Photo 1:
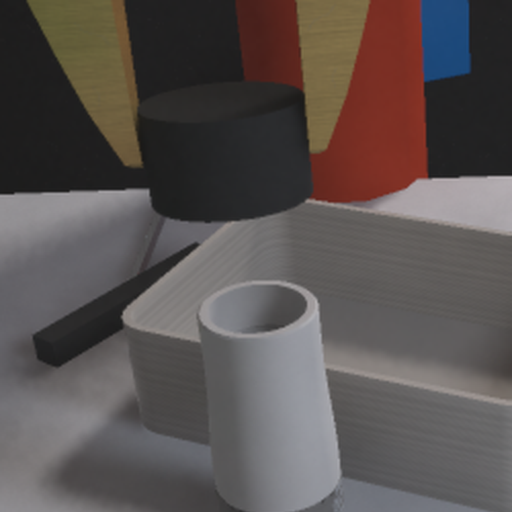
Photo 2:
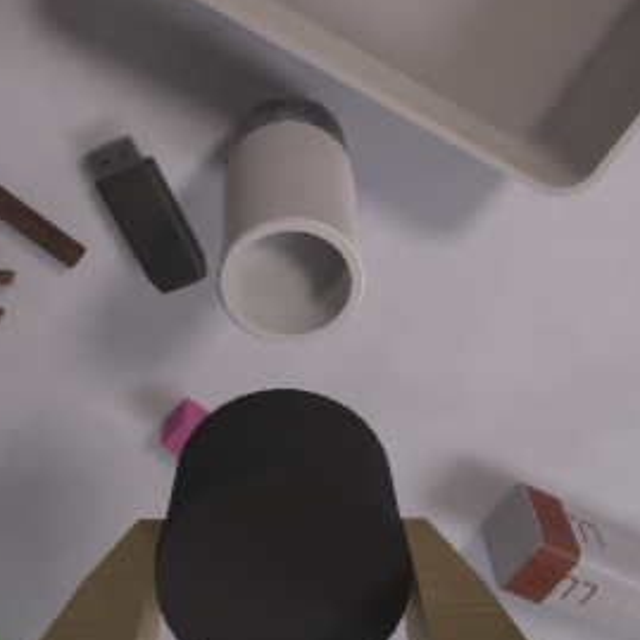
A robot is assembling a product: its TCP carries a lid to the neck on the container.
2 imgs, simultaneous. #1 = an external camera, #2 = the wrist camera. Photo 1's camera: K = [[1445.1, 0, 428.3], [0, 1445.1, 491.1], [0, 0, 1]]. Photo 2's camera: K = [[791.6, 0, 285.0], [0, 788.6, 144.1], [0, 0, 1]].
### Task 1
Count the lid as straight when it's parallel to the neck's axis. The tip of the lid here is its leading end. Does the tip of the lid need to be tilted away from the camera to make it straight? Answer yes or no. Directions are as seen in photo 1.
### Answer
yes

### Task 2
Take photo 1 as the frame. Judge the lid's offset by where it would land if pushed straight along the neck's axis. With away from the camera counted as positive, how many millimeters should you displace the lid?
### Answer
15.9 mm

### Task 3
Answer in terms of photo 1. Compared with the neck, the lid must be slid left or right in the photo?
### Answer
Right
